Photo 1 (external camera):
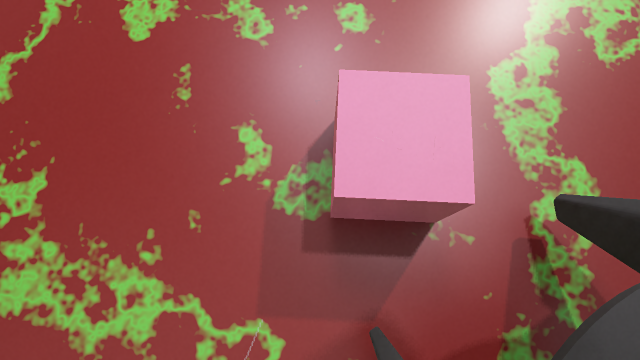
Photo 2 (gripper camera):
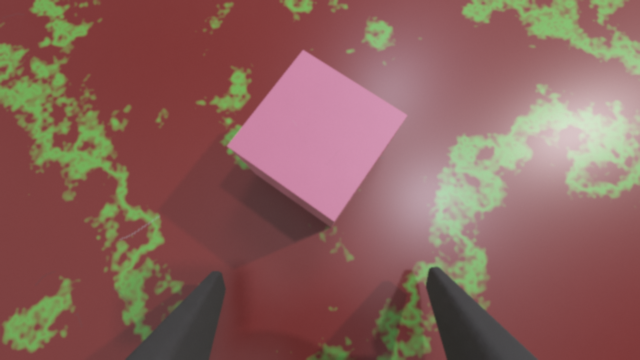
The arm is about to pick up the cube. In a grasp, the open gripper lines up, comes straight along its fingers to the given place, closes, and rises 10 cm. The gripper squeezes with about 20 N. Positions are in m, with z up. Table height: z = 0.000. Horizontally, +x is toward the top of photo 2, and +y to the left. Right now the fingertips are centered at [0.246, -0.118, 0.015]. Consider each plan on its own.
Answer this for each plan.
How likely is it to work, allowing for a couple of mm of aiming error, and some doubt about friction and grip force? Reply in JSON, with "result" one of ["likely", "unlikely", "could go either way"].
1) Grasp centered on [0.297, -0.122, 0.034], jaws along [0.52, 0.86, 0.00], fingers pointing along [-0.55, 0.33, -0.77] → {"result": "likely"}
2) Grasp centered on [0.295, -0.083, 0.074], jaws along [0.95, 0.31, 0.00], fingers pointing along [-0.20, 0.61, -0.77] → {"result": "unlikely"}
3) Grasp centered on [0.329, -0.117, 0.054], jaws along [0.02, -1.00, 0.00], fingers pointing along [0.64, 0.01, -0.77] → {"result": "unlikely"}
